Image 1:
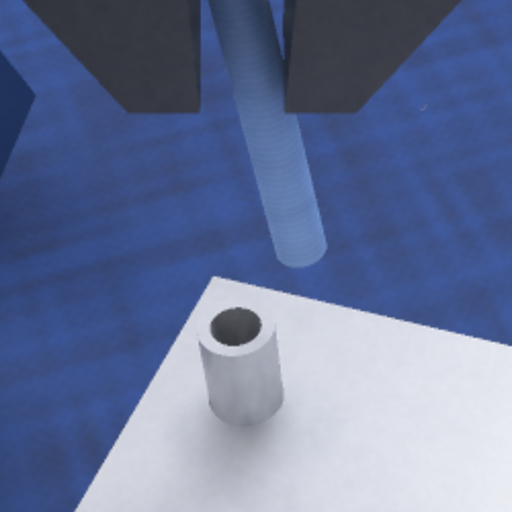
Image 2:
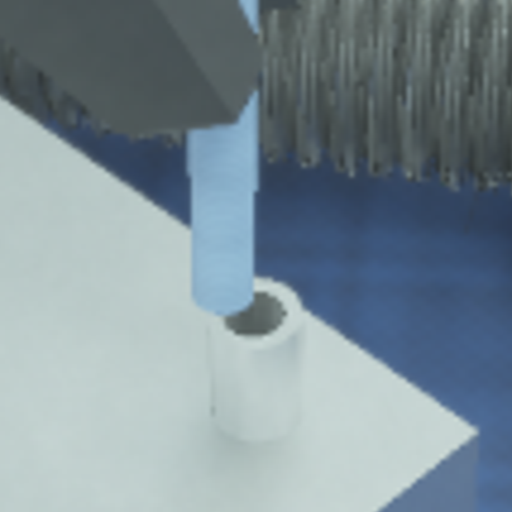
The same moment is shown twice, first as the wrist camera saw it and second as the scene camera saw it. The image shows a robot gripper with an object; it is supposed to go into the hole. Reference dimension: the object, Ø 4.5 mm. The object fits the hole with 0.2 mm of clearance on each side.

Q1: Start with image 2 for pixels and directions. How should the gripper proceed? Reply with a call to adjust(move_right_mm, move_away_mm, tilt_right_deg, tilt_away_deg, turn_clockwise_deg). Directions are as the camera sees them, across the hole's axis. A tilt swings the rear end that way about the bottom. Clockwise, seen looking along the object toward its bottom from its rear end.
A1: adjust(2.2, 6.4, -3, -5, 0)
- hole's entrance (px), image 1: [235, 326]
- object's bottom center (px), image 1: [302, 253]
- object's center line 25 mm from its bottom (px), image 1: [244, 24]
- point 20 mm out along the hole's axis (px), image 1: [210, 162]
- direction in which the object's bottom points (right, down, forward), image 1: [0.20, 0.67, 0.71]
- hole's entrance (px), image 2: [253, 314]
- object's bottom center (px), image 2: [222, 299]
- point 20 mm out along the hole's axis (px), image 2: [243, 109]
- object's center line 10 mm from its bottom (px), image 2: [222, 186]
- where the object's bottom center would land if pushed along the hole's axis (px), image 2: [227, 379]
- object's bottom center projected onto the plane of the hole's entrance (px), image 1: [308, 316]
